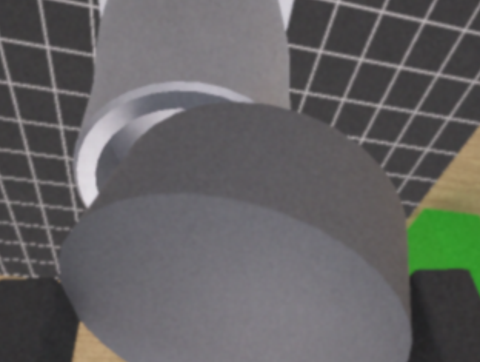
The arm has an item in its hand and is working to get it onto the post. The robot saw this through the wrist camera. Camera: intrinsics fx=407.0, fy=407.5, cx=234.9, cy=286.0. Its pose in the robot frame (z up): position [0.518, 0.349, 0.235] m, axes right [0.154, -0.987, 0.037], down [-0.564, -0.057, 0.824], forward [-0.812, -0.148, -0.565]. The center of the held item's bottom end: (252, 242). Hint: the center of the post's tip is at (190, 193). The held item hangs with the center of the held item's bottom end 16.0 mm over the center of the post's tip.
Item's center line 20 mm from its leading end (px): (224, 333)
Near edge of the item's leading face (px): (265, 102)
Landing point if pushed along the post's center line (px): (247, 181)
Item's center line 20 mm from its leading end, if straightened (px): (260, 342)
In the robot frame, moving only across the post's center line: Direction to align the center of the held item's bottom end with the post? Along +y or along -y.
+y
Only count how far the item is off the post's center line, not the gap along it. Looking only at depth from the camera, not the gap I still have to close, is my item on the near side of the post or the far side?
It's on the near side.
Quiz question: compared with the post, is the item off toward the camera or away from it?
Toward it
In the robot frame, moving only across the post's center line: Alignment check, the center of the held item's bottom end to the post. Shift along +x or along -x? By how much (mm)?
-x, 4.6 mm
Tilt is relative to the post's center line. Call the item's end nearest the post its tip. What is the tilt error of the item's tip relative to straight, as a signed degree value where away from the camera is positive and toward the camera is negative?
+4.4°
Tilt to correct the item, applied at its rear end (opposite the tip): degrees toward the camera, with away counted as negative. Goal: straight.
-4.4°
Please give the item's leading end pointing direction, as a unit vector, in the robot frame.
[-0.04, -0.28, -0.96]
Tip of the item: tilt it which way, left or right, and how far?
15.7° to the left
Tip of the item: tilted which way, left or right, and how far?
15.7° to the right
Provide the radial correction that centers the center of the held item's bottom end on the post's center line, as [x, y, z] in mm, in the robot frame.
[-4.6, 11.2, 0.0]
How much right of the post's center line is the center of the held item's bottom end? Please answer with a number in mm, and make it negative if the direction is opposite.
11.8
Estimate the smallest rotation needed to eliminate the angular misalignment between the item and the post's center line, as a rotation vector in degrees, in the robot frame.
[16, -2, 0]
